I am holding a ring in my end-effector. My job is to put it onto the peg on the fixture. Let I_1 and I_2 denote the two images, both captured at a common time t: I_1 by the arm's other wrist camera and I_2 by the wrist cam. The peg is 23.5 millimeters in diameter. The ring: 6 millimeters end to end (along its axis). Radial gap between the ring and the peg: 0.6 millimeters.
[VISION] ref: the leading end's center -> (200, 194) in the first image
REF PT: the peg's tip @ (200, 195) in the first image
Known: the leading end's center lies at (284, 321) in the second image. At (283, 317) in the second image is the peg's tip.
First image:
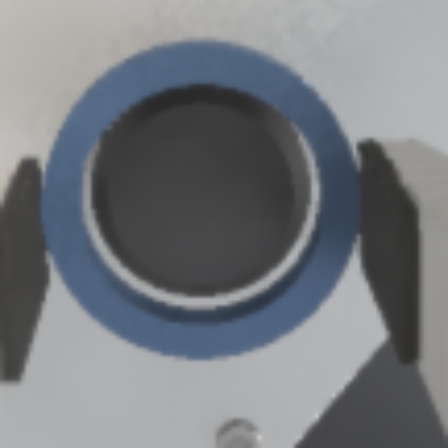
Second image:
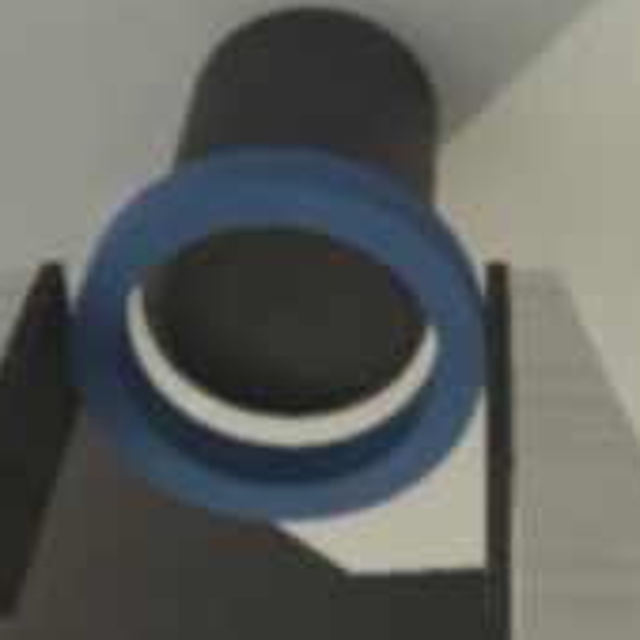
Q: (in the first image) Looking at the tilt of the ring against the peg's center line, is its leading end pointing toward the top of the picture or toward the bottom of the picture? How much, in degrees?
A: 0.1° down
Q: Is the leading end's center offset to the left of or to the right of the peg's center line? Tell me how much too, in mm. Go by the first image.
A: 0 mm
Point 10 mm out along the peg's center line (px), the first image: (202, 221)
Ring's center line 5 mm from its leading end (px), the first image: (200, 206)
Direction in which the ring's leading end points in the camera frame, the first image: [0.01, -0.23, 0.97]
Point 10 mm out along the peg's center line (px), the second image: (272, 392)
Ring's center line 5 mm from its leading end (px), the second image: (278, 357)
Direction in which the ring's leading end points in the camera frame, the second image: [0.00, -0.50, 0.87]
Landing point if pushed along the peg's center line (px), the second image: (284, 319)
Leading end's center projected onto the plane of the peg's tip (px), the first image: (200, 193)
